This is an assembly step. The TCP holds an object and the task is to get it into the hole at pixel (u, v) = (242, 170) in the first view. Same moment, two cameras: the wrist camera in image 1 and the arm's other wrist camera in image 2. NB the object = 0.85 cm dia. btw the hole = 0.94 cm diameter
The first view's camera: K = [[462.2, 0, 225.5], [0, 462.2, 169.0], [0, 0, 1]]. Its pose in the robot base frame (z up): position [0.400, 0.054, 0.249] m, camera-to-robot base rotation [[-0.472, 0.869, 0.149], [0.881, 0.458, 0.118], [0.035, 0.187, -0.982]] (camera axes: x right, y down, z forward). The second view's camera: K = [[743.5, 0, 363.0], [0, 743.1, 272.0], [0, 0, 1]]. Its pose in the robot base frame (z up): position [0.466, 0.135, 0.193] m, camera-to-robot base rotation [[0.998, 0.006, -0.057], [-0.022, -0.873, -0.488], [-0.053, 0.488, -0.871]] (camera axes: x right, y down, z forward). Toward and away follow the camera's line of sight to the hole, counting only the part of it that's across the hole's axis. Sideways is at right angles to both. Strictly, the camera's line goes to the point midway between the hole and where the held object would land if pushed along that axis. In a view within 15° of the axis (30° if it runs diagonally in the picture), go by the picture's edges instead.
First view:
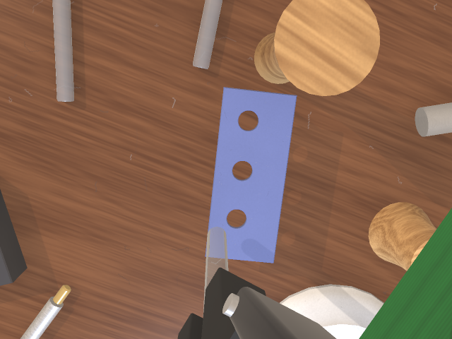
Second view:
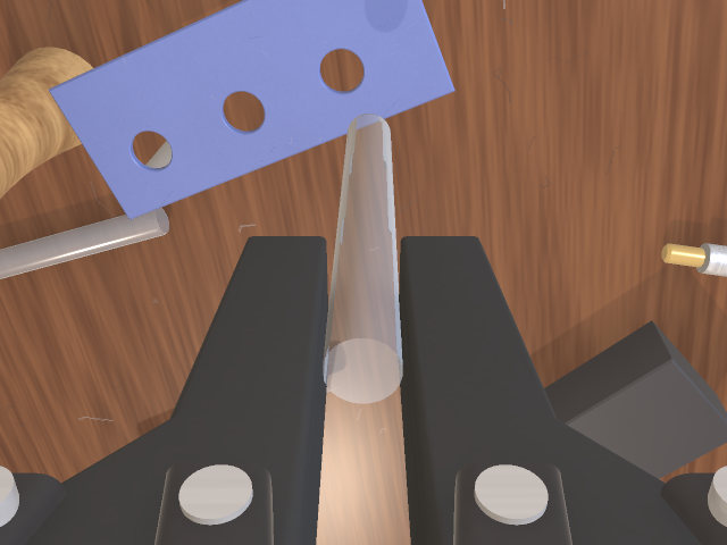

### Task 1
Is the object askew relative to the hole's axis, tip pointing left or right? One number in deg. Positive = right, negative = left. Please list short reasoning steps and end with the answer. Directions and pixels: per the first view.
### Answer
Tip at (216, 235)
30 mm back along its center line: (216, 263)
If it were straight, that would be at (217, 260)
The difference has a component of 1.0 px left
At about 2.62 px/mm, that's 1.0 / 2.62 = 0.4 mm
Its rear end leans asin(0.4 / 30) = 1° that way, so its tip points right
Answer: 1

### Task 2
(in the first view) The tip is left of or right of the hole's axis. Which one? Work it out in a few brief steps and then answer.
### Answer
Tip at (216, 235), hole at (242, 170)
Gap along the axis ≈ 17.2 mm
Pushed straight in, it lands at (216, 223)
Its miss has a component of 26.2 px left
Scale that way ≈ 2.1 px/mm
Offset = 26.2 / 2.1 = 12.5 mm
Answer: left

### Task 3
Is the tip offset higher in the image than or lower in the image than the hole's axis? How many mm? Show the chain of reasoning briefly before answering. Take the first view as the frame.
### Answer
Tip at (216, 235), hole at (242, 170)
Gap along the axis ≈ 17.2 mm
Pushed straight in, it lands at (216, 223)
Its miss has a component of 52.3 px down in the image
Scale that way ≈ 2.04 px/mm
Offset = 52.3 / 2.04 = 25.6 mm
Answer: lower, 25.6 mm

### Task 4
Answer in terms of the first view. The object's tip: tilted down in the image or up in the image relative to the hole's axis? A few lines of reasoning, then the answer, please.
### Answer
Tip at (216, 235)
30 mm back along its center line: (216, 263)
If it were straight, that would be at (217, 260)
The difference has a component of 2.6 px down in the image
At about 2.48 px/mm, that's 2.6 / 2.48 = 1.0 mm
Its rear end leans asin(1.0 / 30) = 2° that way, so its tip points up in the image
Answer: up

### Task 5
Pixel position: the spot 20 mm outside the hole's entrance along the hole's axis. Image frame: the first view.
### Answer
(245, 179)

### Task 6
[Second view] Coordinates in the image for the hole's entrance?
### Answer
(242, 113)

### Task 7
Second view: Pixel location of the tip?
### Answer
(369, 133)

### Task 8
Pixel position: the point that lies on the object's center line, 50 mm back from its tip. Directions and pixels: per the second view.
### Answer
(365, 249)

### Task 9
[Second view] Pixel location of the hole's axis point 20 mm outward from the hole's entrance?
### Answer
(223, 143)

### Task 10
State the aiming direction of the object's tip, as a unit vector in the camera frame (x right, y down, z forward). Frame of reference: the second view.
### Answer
[0.02, -0.48, 0.88]

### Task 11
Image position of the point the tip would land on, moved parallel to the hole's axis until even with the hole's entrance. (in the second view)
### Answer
(372, 107)
